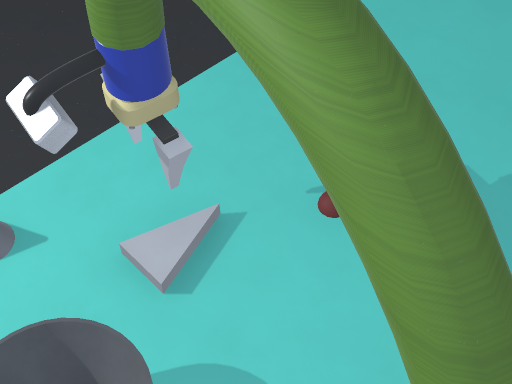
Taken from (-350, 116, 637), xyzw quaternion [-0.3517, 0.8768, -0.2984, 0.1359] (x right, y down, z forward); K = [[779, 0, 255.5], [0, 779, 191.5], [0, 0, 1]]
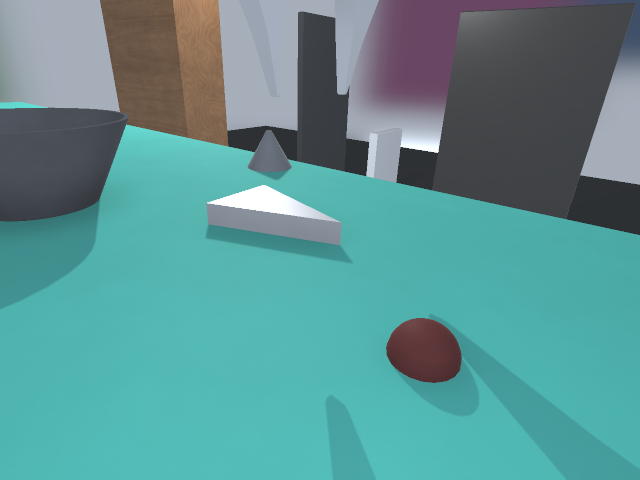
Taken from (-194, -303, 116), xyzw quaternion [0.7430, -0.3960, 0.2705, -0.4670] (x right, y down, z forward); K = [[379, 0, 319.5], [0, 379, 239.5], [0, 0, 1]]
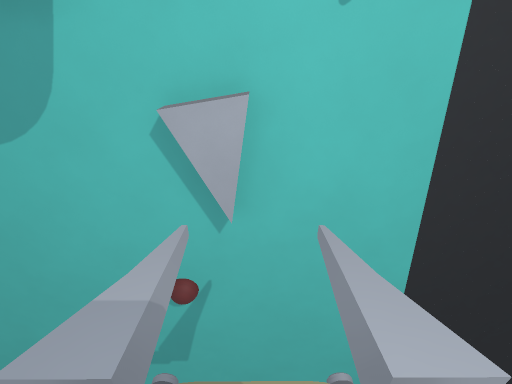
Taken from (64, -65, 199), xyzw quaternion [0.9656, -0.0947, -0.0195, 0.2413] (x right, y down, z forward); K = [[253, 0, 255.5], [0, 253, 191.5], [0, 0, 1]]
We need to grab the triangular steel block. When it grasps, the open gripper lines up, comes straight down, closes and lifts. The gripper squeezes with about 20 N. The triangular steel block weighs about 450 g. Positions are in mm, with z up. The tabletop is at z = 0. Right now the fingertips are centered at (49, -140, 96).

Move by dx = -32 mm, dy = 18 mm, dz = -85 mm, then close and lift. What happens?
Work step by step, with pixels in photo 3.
Open fingertips: (166, 152) and (250, 152)
Their height above the table: 11 mm
Way in: clear.
The fingers overlap it by 7 mm from their tips.
Width at the pads: 43 mm
Once gripped, the pads press on it about 20° from head-on.
Weight: about 450 g
Center of mass: (215, 146), 5 mm horizontally from the middle of where it's gripped
The pads can hold that.
Answer: It's held firmly, and lifts cleanly.

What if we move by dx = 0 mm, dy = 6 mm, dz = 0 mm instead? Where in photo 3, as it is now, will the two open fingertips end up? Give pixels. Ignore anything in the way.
(184, 221) and (317, 221)

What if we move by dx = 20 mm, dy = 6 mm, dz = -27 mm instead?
(229, 187) and (341, 188)
